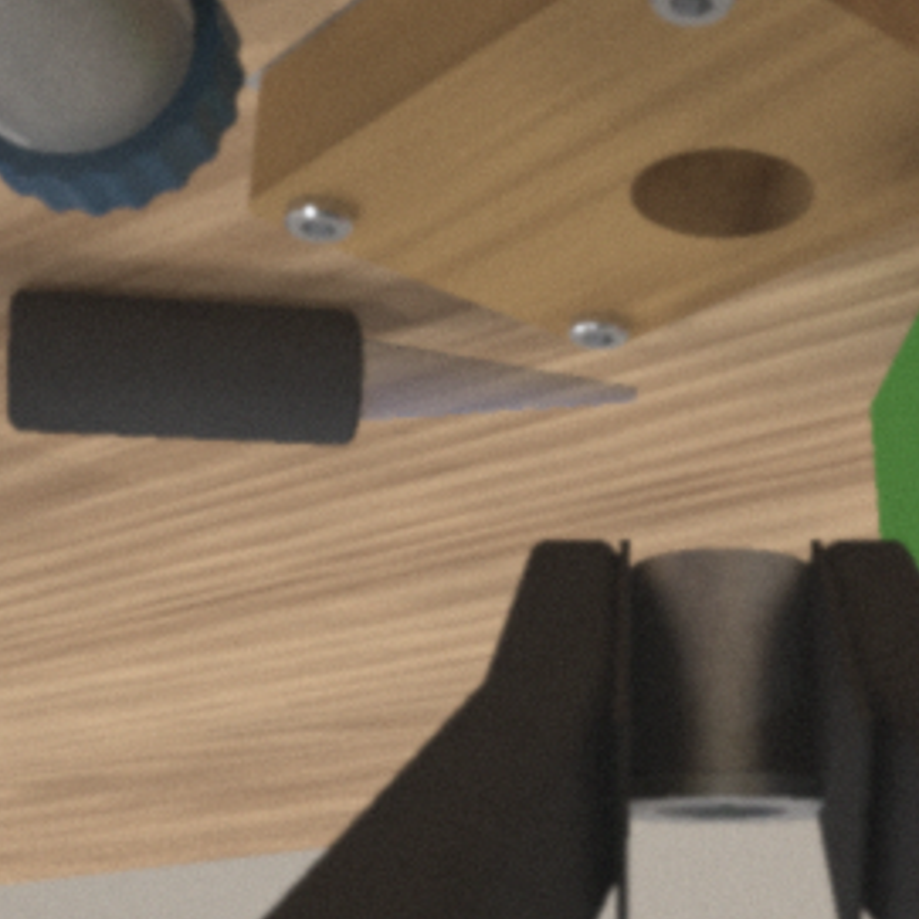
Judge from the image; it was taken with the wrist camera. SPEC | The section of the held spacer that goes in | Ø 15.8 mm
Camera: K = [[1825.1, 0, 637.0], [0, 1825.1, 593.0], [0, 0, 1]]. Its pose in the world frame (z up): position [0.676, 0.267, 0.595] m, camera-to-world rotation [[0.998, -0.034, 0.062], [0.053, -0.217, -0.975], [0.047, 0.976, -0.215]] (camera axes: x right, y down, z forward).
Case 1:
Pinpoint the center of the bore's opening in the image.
[722, 195]
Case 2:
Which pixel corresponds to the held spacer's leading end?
[720, 569]
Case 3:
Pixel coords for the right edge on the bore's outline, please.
[815, 195]
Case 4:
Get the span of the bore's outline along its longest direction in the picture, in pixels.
185 px
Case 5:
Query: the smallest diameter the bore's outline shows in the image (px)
90 px
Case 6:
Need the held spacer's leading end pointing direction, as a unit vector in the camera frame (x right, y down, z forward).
[0.00, -0.98, 0.22]
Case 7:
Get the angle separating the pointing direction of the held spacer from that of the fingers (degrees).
56 degrees
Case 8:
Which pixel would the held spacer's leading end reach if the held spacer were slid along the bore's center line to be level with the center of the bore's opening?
[724, 212]
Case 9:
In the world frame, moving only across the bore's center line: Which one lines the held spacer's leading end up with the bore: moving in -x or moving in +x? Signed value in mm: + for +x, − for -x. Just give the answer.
-1
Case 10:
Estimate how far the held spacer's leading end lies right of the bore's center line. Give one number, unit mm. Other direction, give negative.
0
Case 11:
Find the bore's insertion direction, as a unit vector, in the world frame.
[0.07, -0.06, -1.00]
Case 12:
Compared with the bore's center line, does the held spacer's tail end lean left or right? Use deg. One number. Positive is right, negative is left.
1
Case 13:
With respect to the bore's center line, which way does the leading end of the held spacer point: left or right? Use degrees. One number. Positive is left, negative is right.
1
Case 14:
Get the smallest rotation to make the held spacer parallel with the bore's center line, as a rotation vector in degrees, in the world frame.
[-3, -2, 0]
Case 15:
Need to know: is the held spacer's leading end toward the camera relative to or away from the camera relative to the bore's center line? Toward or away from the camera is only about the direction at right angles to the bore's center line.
Away
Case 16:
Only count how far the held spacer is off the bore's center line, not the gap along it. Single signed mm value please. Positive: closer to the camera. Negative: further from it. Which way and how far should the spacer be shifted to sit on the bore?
3
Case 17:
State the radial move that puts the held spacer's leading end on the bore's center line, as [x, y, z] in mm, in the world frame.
[-0.5, 3.2, -0.2]
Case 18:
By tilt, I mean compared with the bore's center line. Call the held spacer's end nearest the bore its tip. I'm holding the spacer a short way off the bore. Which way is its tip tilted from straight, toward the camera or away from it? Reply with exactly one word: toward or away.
toward
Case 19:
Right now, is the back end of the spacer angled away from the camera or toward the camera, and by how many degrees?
Away from the camera, 3 degrees
